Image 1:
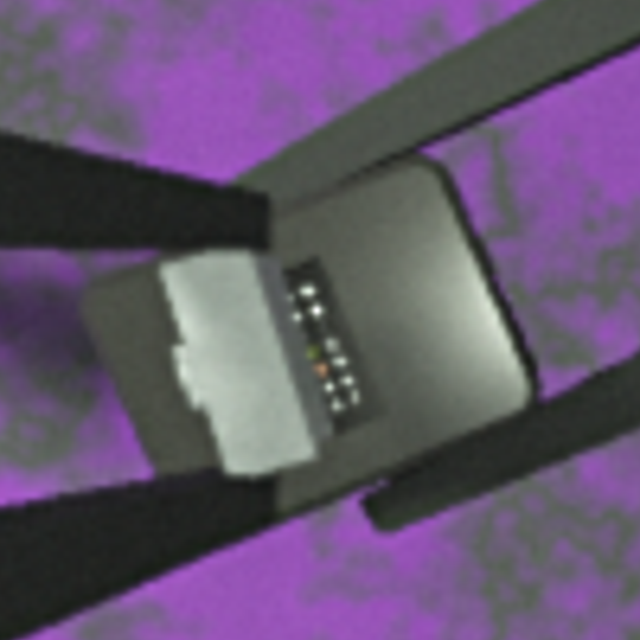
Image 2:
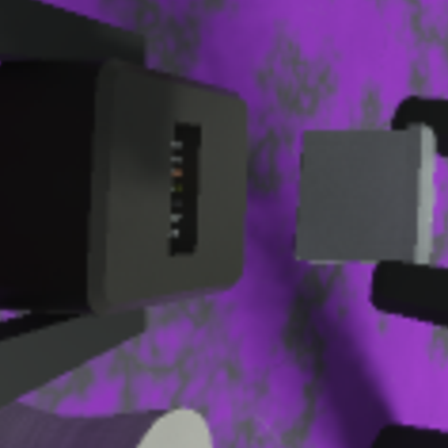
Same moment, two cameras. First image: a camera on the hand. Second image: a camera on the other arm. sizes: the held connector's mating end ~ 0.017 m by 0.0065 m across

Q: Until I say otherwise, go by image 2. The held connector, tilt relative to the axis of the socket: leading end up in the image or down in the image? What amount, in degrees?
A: 0°
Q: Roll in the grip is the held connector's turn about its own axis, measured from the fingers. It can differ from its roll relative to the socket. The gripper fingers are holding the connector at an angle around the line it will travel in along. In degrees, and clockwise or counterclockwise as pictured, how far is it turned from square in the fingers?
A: 16 degrees, counterclockwise
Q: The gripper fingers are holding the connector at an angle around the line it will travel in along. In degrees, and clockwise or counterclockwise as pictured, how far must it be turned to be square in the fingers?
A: 16 degrees, clockwise
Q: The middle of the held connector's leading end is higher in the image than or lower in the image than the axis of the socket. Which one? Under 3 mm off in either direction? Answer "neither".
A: neither
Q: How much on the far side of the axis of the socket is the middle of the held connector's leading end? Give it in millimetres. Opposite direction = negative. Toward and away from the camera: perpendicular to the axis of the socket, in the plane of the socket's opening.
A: 2.1
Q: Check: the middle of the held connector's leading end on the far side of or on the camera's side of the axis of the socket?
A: Far side
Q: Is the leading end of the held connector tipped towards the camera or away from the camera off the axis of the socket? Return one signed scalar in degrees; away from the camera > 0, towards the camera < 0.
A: 0
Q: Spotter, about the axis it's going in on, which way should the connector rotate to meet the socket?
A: Counterclockwise
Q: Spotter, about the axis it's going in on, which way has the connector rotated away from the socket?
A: Clockwise
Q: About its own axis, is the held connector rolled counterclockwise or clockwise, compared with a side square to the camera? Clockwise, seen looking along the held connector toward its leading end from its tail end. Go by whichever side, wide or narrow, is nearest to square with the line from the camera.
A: Clockwise
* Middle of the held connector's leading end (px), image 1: [271, 355]
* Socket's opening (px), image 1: [320, 349]
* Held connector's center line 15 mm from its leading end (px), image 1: [242, 361]
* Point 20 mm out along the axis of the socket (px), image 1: [291, 355]
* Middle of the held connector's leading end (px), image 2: [306, 196]
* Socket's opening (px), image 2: [185, 188]
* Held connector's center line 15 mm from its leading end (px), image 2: [413, 198]
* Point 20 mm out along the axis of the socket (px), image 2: [324, 190]
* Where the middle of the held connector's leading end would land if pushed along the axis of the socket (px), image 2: [192, 194]
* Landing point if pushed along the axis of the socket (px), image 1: [298, 350]
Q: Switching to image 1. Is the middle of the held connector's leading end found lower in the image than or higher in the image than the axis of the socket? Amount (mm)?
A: Lower, 0.1 mm
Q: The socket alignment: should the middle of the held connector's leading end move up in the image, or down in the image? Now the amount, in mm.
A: Up, 0.1 mm
